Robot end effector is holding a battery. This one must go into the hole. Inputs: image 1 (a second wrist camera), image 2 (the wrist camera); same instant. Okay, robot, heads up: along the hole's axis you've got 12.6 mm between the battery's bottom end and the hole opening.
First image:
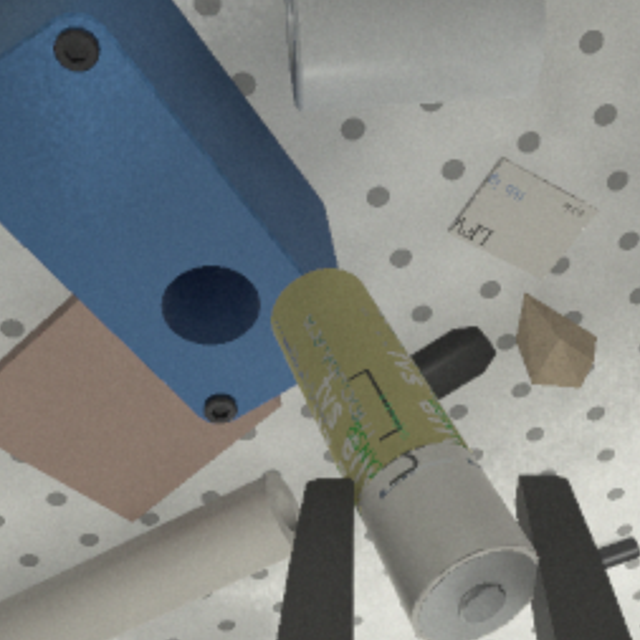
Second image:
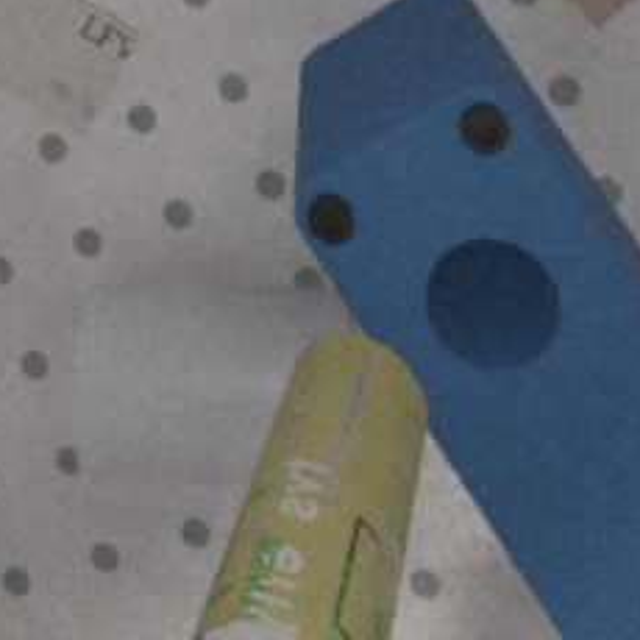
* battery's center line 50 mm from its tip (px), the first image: (431,512)
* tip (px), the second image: (357,401)
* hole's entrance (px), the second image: (492,304)
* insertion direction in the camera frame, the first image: [-0.15, -0.56, 0.82]
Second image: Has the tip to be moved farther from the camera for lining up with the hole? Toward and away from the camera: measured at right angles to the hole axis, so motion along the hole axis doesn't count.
no
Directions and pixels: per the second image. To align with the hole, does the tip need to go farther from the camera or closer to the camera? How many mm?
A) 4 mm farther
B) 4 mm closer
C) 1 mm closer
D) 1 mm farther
B
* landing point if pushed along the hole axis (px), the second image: (354,341)
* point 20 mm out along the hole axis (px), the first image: (212,373)
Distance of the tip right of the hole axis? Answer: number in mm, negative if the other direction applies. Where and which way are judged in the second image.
-20
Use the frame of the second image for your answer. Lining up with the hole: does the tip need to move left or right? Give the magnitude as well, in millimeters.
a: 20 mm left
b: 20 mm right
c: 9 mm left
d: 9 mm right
b
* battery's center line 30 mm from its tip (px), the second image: (308,582)
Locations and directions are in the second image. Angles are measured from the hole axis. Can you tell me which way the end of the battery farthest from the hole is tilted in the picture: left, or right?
Left
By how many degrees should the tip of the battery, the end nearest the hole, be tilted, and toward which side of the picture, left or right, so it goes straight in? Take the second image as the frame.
12° to the left
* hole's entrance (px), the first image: (211,306)
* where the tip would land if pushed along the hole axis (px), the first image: (313,271)
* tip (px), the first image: (319,310)
